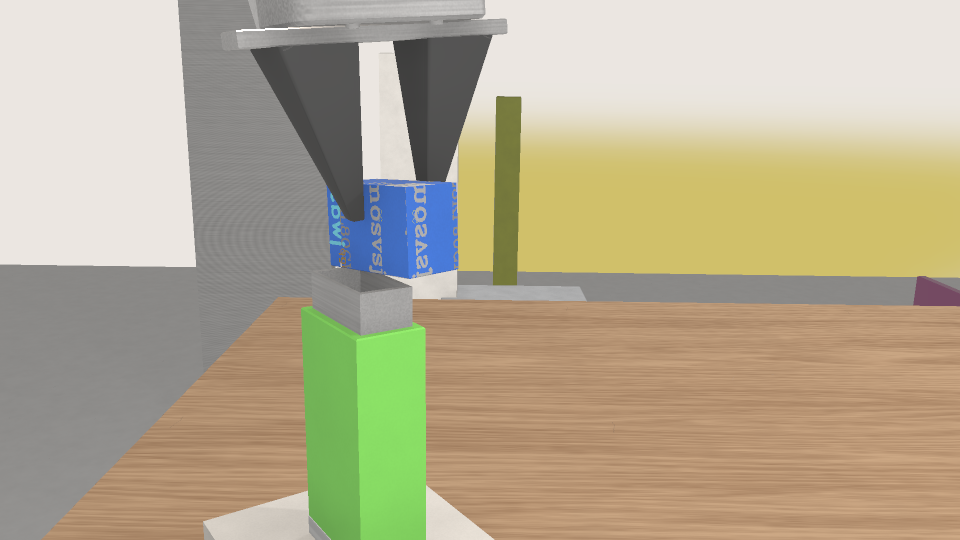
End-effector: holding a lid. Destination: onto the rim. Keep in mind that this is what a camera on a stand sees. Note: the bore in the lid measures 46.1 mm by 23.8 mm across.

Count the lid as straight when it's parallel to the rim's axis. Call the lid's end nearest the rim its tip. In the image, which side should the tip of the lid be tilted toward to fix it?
Left

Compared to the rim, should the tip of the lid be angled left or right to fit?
Left.

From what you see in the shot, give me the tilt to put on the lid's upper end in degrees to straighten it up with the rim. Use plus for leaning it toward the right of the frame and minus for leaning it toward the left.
1.5°

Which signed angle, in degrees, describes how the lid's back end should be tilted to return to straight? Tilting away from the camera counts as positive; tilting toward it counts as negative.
-3.0°

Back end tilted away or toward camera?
away

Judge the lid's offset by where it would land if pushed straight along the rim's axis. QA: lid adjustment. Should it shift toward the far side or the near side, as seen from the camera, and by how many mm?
Near side, 5.5 mm

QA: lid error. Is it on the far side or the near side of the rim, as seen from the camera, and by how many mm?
Far side, 5.5 mm

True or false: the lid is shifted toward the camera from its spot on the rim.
False

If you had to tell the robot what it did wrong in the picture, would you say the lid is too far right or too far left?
I'd say it's too far right.

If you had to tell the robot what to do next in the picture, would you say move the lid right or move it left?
I'd say move it left.
